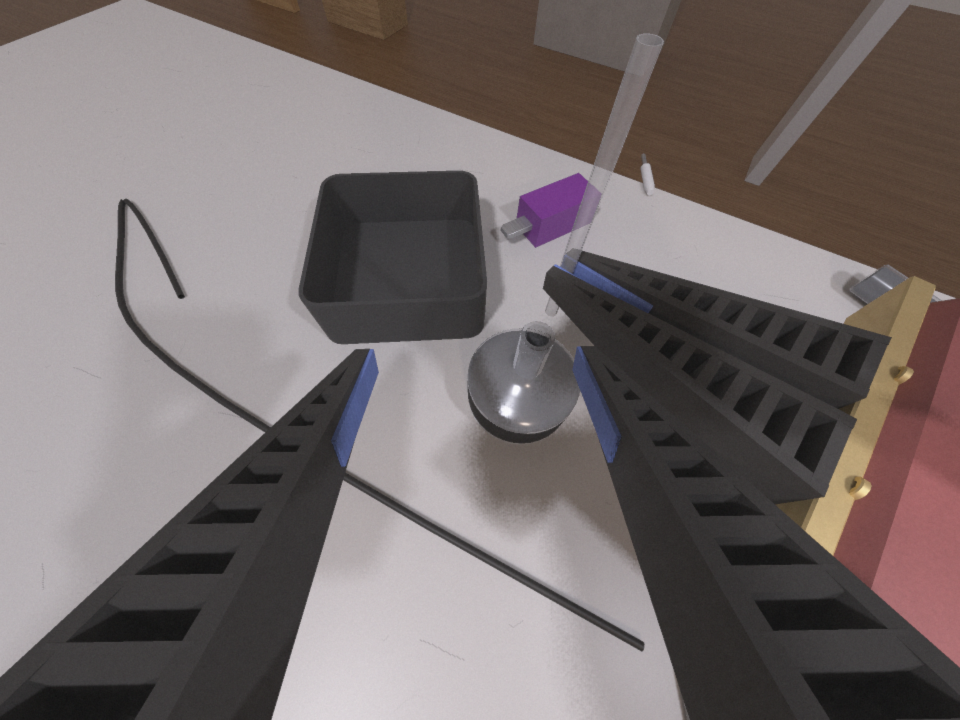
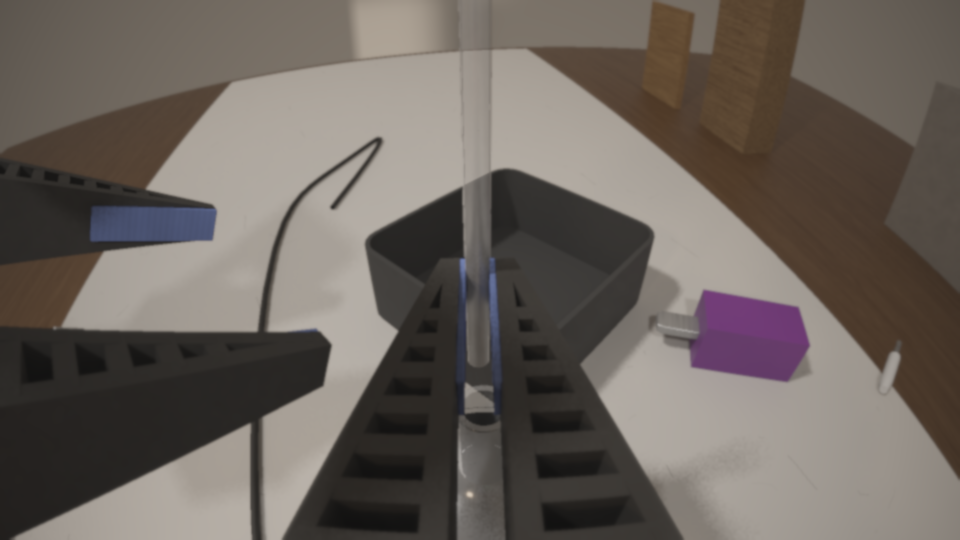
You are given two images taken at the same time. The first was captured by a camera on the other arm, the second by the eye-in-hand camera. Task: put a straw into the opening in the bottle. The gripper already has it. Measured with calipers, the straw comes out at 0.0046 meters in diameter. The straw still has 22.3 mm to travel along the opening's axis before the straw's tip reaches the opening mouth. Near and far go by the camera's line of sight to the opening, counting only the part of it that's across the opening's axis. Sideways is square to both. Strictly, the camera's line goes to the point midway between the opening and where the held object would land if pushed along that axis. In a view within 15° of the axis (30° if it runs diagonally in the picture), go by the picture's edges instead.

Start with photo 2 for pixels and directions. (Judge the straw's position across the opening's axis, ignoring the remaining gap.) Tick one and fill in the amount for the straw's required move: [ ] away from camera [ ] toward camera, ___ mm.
Away from camera, 2 mm

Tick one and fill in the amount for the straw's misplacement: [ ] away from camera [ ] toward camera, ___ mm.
Toward camera, 2 mm
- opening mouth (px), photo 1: (538, 335)
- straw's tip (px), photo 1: (551, 311)
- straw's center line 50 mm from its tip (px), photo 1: (592, 199)
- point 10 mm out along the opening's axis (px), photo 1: (542, 323)
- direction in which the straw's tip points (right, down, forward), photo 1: [-0.02, 0.46, 0.89]
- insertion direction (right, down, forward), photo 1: [-0.02, 0.45, 0.89]
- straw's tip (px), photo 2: (478, 359)
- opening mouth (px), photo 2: (483, 407)
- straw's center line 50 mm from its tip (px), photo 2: (476, 147)
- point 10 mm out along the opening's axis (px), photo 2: (483, 384)
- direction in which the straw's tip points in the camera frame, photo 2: [0.00, 0.78, 0.62]
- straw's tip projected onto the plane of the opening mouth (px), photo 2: (479, 415)
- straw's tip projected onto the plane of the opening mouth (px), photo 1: (540, 340)
